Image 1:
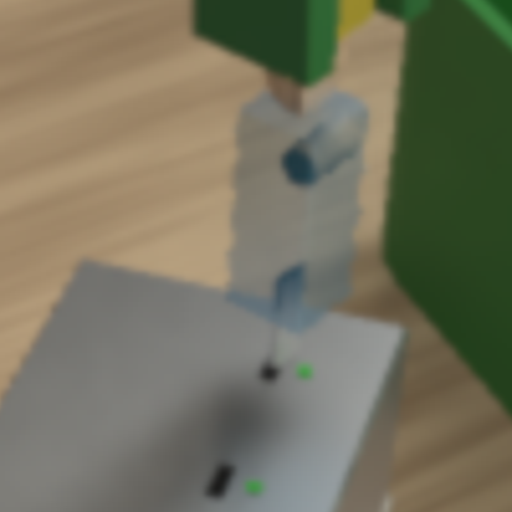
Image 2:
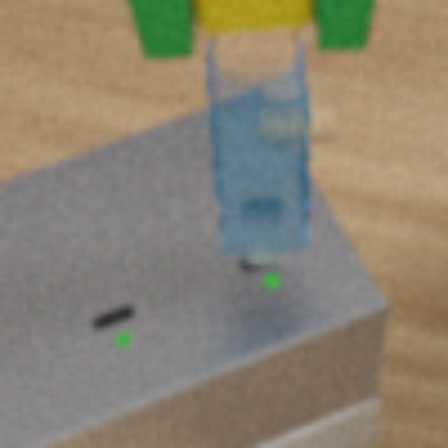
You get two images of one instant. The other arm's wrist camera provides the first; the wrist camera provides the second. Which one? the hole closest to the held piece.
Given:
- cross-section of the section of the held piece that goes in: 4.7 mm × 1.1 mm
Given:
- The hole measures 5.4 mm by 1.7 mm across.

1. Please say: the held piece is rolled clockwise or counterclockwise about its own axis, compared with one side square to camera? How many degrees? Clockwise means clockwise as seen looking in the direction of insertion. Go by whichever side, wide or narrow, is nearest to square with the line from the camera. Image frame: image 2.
Hard to tell from this view: somewhere between 4 degrees clockwise and 33 degrees counterclockwise. A closer look or another angle would help.

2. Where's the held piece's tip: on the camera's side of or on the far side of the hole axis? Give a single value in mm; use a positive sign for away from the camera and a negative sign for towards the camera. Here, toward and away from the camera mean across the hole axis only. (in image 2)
-1.0

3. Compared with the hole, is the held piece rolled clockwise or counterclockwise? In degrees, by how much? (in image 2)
Can't tell exactly from this view: probably between 30 degrees clockwise and 4 degrees counterclockwise. I'd look again from closer, or from another side.

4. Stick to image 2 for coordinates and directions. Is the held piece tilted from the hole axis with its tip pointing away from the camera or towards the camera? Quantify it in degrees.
0 degrees

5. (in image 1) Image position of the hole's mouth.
(272, 365)

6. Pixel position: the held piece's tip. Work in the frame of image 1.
(283, 358)

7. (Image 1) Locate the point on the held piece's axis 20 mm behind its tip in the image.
(294, 218)

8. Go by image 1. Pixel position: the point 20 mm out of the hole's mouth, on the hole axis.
(283, 226)

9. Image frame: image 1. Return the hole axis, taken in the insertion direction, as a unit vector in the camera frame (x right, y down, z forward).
[-0.02, 0.70, 0.71]

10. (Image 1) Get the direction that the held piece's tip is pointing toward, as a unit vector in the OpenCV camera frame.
[-0.02, 0.70, 0.71]

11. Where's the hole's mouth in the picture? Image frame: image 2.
(260, 259)

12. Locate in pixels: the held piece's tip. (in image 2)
(265, 260)

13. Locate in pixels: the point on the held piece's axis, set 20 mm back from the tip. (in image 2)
(261, 163)

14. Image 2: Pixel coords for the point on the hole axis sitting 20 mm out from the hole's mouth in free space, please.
(255, 163)

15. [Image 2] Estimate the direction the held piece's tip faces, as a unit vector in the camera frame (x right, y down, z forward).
[0.01, 0.42, 0.91]

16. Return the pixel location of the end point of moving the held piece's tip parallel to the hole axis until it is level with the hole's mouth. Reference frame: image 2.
(266, 265)

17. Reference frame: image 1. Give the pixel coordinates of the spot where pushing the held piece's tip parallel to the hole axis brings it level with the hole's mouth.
(282, 366)
